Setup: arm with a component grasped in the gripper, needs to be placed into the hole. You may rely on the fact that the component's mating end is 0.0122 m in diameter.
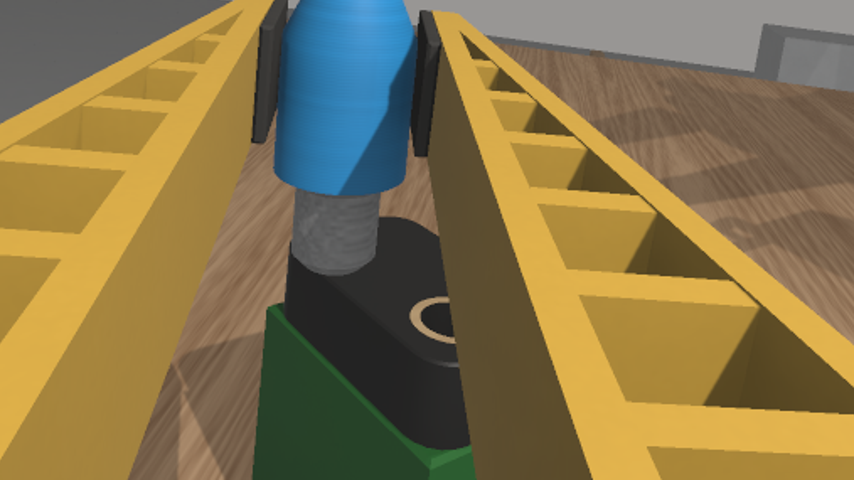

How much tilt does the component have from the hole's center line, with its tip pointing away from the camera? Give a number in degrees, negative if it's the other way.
0
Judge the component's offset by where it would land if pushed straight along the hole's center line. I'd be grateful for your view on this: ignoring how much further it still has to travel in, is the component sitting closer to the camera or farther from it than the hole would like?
closer
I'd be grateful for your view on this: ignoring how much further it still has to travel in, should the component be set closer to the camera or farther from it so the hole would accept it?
farther
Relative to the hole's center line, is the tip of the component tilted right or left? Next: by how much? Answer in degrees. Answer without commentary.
1° right
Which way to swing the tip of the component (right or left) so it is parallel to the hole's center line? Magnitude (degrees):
1° left
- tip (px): (332, 261)
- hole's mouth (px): (454, 319)
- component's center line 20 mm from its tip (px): (343, 130)
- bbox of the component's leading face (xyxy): [303, 248, 361, 275]
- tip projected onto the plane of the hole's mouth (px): (318, 403)
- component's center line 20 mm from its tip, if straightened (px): (345, 130)
